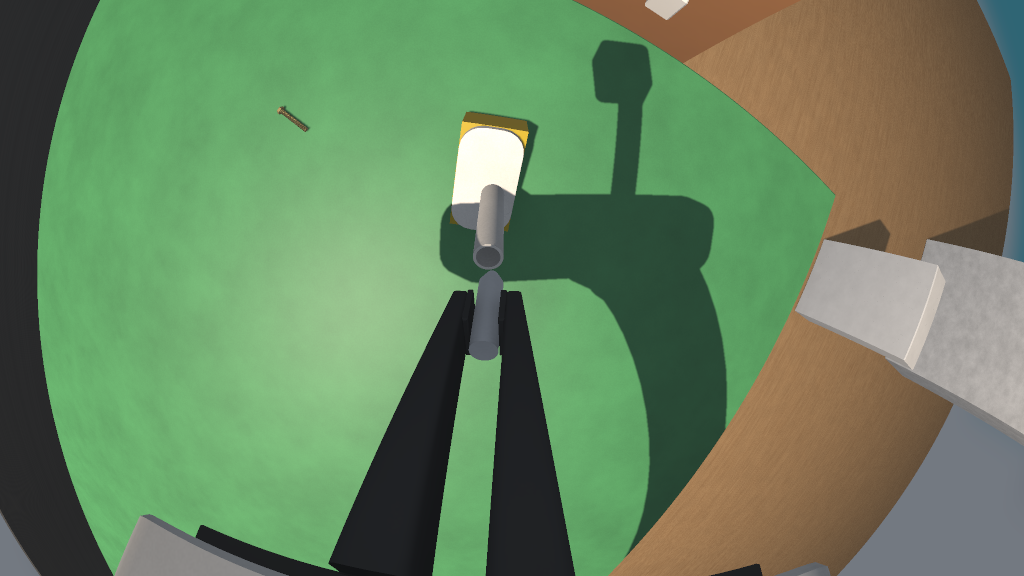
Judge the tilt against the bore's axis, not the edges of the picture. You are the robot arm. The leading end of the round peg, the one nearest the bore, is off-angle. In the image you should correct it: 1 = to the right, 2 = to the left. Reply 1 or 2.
2
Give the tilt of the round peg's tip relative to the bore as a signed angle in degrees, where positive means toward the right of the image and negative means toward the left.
+2.5°
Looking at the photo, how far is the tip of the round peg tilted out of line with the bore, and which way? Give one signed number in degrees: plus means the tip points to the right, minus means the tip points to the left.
2.5°
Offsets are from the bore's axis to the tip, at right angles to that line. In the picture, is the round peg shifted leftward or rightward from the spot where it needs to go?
It's shifted rightward.
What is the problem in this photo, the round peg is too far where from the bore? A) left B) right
B
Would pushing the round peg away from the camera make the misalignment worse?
Yes
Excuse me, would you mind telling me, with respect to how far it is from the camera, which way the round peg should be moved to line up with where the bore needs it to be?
Nearer the camera
